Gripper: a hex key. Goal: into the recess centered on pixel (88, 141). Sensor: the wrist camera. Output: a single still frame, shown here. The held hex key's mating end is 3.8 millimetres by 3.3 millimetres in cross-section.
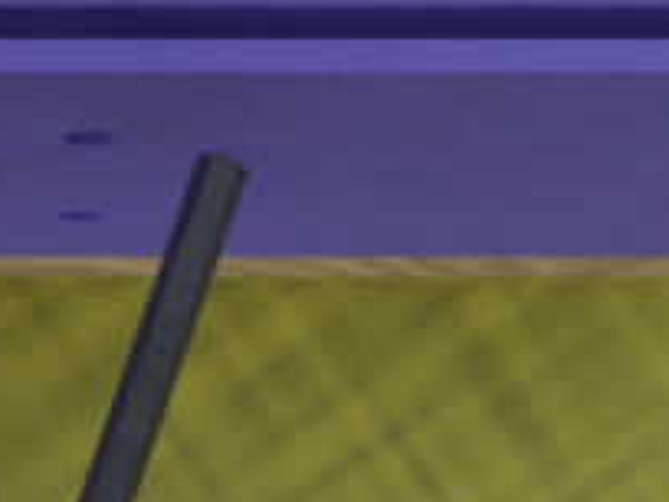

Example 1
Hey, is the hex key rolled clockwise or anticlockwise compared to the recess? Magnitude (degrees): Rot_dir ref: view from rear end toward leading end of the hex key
Can't tell exactly from this view: somewhere between 23.0° clockwise and 5.0° anticlockwise. I'd look again from closer, or from another side.

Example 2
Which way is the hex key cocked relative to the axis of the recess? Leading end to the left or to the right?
right

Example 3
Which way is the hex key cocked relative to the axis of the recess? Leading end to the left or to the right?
right

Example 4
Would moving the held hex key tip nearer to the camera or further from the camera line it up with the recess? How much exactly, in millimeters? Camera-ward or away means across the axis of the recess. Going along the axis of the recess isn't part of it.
8.4 mm further

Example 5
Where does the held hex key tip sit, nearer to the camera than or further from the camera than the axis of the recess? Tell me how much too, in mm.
8.4 mm nearer
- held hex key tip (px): [224, 161]
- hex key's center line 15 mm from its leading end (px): [154, 362]
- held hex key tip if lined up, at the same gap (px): [88, 195]
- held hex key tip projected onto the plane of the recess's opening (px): [224, 103]
